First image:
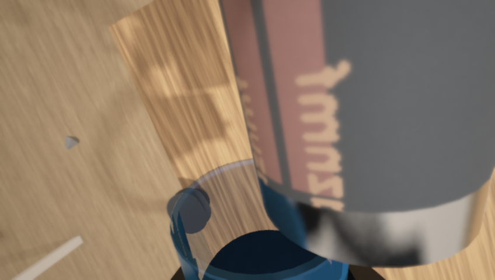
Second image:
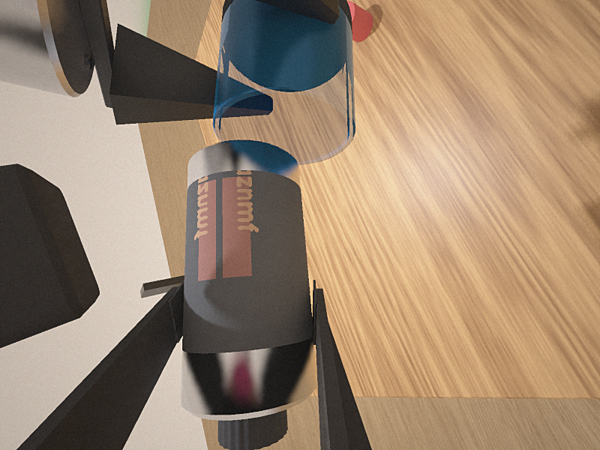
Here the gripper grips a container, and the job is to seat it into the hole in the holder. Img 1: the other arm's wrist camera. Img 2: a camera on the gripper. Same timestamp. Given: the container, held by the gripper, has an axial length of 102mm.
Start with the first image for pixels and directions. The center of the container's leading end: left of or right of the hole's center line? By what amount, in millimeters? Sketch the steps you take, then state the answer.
Leading end at [352, 192], hole at [258, 198]
Gap along the axis ≈ 4.6 mm
Pushed straight in, it lands at [351, 206]
Its miss has a component of 92.6 px right
Scale that way ≈ 3.55 px/mm
Offset = 92.6 / 3.55 = 26.1 mm
=> right, 26.1 mm
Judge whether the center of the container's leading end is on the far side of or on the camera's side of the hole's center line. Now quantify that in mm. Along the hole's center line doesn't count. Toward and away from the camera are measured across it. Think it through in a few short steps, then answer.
The first image: leading end at [352, 192], hole at [258, 198]
The second image: leading end at [245, 167], hole at [285, 136]
Let g be the gap along the axis, d the offset away from the first image's camera, and s the offset to the right in the first image
s ≈ 26.1 mm
In the first image it looks -1.2 mm out along the axis: 0.78 g + 0.61 d - 0.15 s = -1.2
In the second image it looks -17.2 mm across the axis (right is positive): 0.79 d - 0.61 s = -17.2
Solving: g = 4.7 mm, d = -1.6 mm
=> camera's side, 1.6 mm
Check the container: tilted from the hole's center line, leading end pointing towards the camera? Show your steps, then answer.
Leading end at [352, 192]
30 mm back along its center line: [346, 78]
If it were straight, that would be at [363, 77]
The difference has a component of 1.2 px away from the camera
At about 1.3 px/mm, that's 1.2 / 1.3 = 0.9 mm
Its back end leans asin(0.9 / 30) = 2° that way, so its leading end points towards the camera
=> yes
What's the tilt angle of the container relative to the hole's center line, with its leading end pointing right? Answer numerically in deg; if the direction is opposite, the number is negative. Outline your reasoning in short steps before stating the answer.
Leading end at [352, 192]
30 mm back along its center line: [346, 78]
If it were straight, that would be at [363, 77]
The difference has a component of 15.8 px left
At about 5.07 px/mm, that's 15.8 / 5.07 = 3.1 mm
Its back end leans asin(3.1 / 30) = 6° that way, so its leading end points right
=> 6
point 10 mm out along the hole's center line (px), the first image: [255, 170]
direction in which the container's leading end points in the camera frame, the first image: [0.20, 0.92, 0.35]
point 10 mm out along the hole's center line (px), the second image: [284, 160]
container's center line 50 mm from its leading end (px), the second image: [249, 281]
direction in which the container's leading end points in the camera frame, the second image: [-0.08, -0.96, 0.27]
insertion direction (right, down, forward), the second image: [0.01, -0.98, 0.21]
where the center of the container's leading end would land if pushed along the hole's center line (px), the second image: [246, 157]
